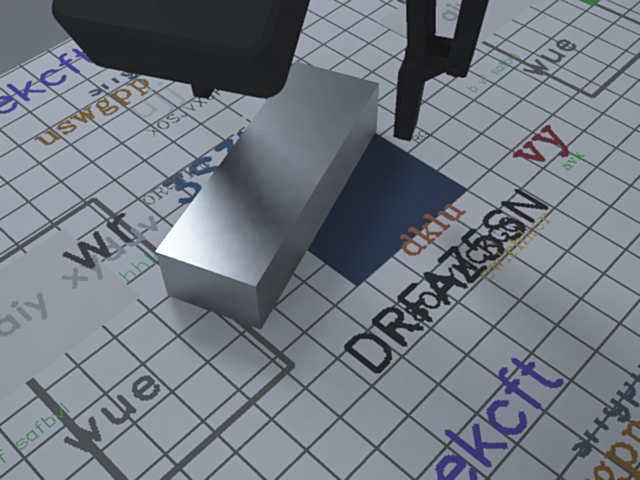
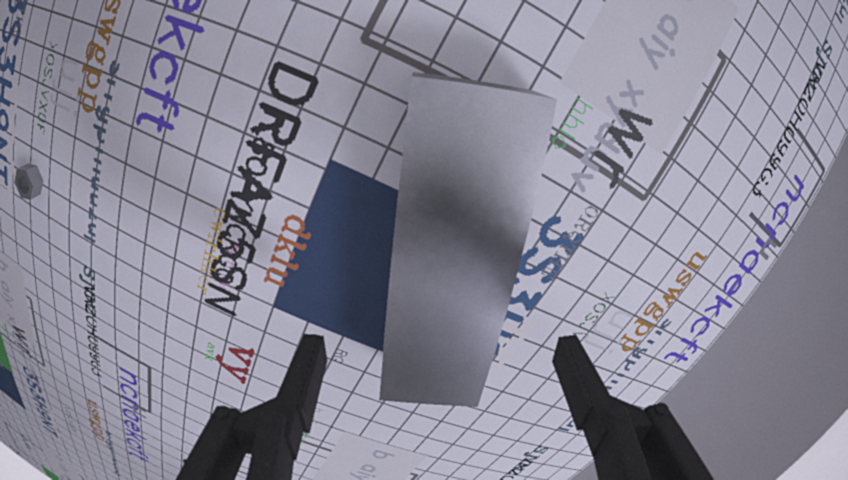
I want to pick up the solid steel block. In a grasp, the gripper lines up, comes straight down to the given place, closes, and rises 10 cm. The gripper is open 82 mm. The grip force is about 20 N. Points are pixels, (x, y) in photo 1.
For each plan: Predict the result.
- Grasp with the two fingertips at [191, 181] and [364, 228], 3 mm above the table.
It's held firmly, and lifts cleanly.
